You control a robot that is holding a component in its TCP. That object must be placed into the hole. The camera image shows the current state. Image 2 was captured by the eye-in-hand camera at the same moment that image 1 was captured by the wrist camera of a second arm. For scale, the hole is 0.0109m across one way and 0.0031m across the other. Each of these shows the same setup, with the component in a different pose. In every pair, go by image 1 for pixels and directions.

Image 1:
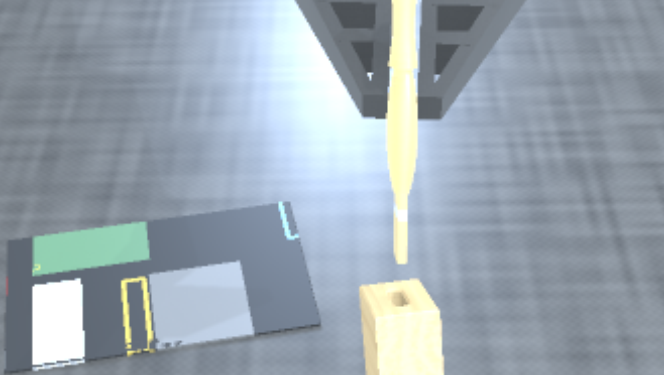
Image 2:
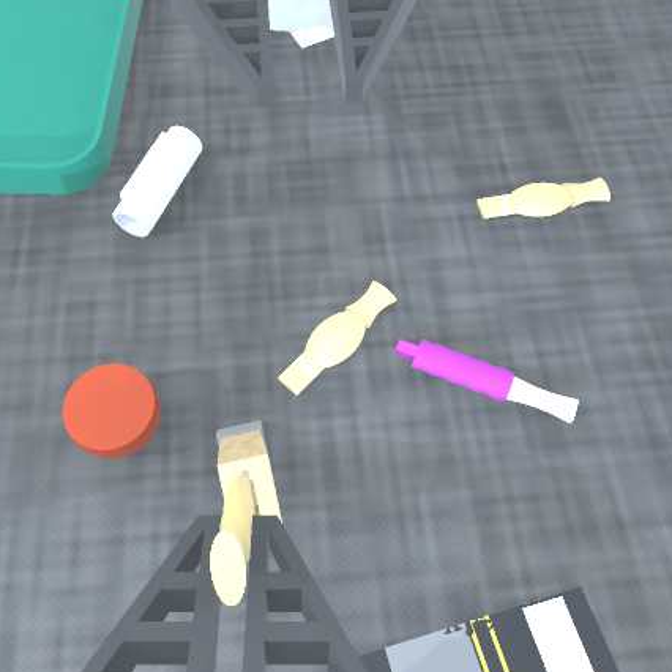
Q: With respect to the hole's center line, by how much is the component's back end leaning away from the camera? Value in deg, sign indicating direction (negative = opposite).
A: 1
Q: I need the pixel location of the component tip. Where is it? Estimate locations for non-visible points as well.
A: [400, 257]
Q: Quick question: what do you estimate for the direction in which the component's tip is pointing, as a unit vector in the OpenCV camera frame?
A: [0.00, 0.94, 0.34]

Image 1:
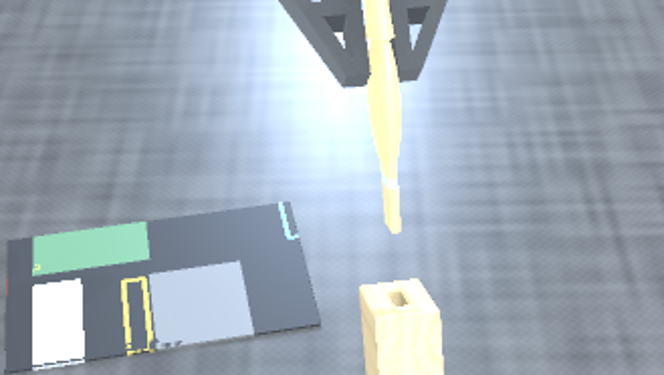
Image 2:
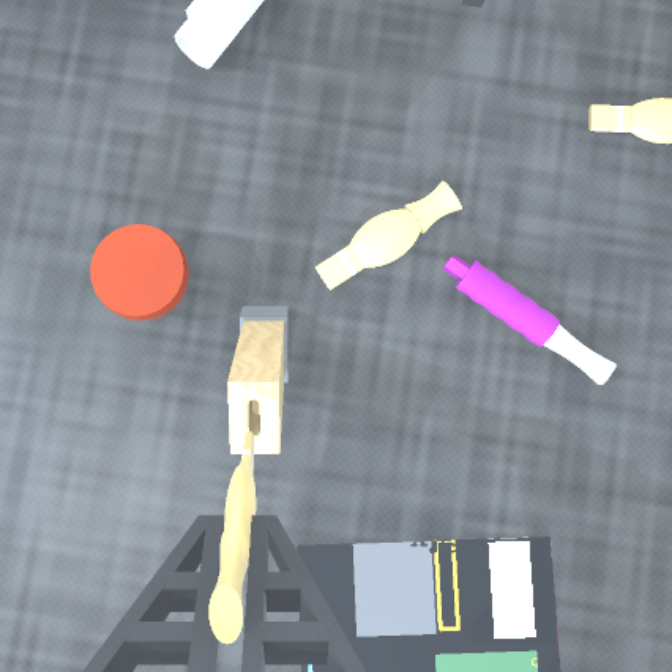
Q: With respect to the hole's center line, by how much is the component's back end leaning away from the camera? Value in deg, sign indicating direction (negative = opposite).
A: 0
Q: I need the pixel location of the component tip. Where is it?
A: [392, 226]
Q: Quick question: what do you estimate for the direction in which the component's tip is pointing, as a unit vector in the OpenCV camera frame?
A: [0.08, 0.93, 0.35]
